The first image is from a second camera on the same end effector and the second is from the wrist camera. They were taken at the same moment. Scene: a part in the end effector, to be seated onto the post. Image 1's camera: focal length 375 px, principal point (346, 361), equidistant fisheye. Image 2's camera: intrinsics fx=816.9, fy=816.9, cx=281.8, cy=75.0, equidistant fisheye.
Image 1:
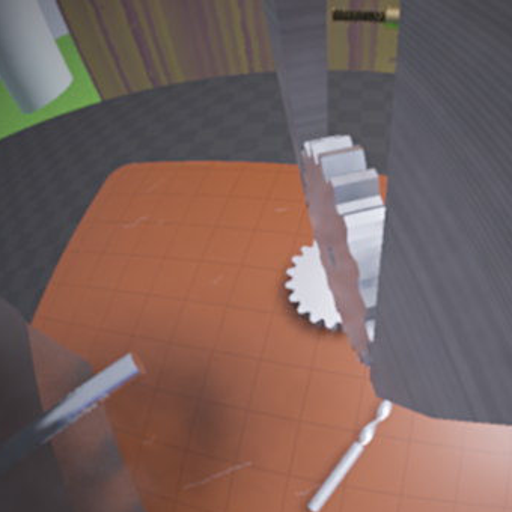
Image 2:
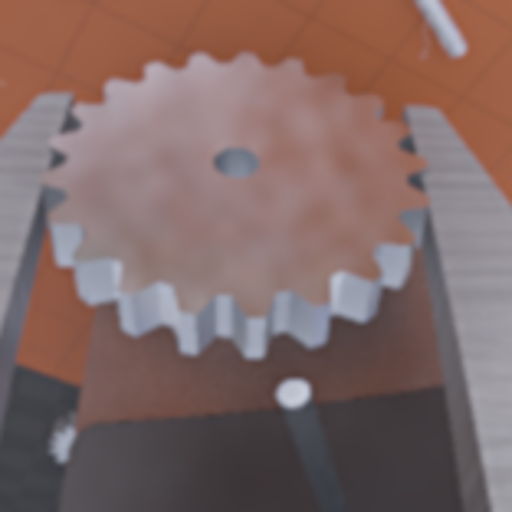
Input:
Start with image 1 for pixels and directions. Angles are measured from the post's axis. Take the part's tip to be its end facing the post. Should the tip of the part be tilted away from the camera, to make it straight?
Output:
No
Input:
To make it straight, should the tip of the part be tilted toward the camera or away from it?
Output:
The tip should be tilted 8° toward the camera.
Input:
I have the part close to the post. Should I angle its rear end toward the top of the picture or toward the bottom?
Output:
Top
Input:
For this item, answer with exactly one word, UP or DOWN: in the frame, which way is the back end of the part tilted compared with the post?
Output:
DOWN
